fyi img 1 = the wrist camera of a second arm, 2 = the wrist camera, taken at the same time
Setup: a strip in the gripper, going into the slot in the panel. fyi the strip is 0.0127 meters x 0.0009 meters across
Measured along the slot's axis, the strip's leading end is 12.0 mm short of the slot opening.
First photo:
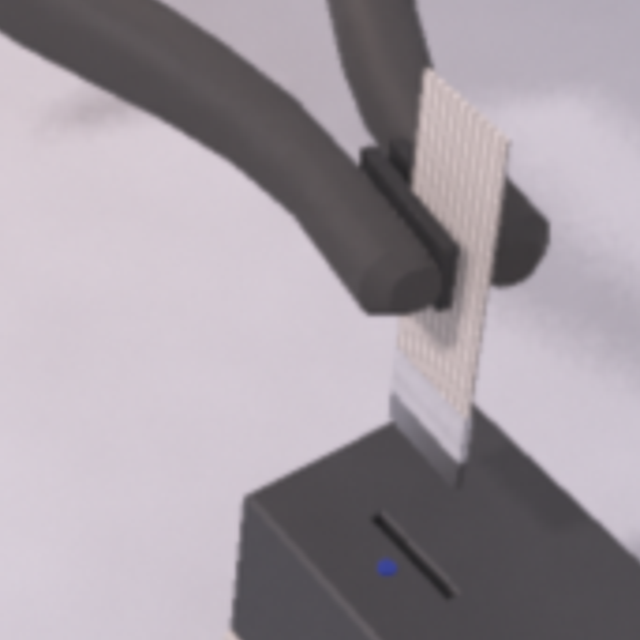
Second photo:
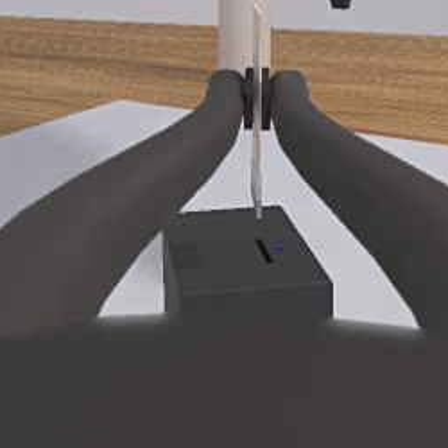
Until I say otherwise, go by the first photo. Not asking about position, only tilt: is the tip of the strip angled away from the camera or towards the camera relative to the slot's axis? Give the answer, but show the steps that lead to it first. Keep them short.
Tip at (424, 450)
30 mm back along its center line: (452, 222)
If it were straight, that would be at (469, 236)
The difference has a component of 10.6 px away from the camera
At about 7.01 px/mm, that's 10.6 / 7.01 = 1.5 mm
Its top leans asin(1.5 / 30) = 3° that way, so its tip points towards the camera
Final answer: Towards

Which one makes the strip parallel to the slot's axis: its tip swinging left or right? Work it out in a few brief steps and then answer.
Tip at (424, 450)
30 mm back along its center line: (452, 222)
If it were straight, that would be at (469, 236)
The difference has a component of 19.4 px left
At about 10.79 px/mm, that's 19.4 / 10.79 = 1.8 mm
Its top leans asin(1.8 / 30) = 3° that way, so its tip points right
Final answer: Left

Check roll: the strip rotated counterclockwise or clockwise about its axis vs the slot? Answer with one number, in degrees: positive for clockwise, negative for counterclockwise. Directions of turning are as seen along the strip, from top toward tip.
+6

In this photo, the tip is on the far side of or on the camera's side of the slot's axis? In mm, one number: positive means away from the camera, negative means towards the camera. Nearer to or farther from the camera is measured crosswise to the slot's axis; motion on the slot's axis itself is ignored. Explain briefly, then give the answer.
The first photo: tip at (424, 450), slot at (414, 554)
The second photo: tip at (256, 205), slot at (263, 249)
Let g be the gap along the axis, d the offset away from the first photo's camera, and s the offset to the right in the first photo
s ≈ -1.2 mm
In the first photo it looks 10.8 mm out along the axis: 0.63 g + 0.77 d = 10.8
In the second photo it looks 9.2 mm out along the axis: 0.91 g - 0.33 d + 0.24 s = 9.2
Solving: g = 12.0 mm, d = 4.2 mm
Final answer: +4.2
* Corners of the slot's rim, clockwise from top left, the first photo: (371, 517), (381, 512), (458, 592), (448, 598)
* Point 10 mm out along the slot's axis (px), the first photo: (426, 494)
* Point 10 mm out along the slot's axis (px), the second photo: (263, 207)
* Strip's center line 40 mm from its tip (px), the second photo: (257, 24)
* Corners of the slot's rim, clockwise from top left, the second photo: (254, 238), (260, 237), (273, 262), (267, 262)
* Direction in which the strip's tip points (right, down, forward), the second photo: [0.01, 0.97, 0.24]
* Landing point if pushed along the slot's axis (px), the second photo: (256, 257)
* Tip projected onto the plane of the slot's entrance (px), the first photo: (409, 523)
